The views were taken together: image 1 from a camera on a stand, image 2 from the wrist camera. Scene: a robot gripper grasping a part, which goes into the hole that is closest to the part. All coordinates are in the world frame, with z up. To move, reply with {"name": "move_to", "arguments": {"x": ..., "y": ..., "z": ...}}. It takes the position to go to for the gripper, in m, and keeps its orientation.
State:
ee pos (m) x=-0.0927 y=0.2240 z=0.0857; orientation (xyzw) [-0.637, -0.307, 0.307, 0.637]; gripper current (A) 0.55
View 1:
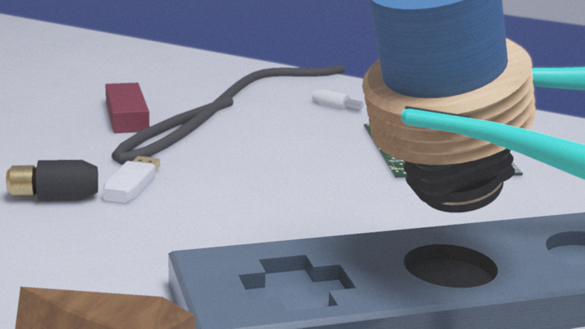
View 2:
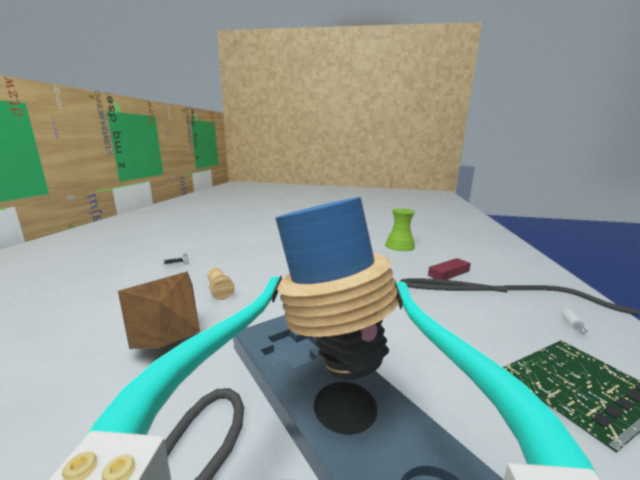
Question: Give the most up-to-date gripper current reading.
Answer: 0.55 A

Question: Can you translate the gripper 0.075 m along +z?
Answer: {"name": "move_to", "arguments": {"x": -0.0927, "y": 0.2240, "z": 0.1607}}
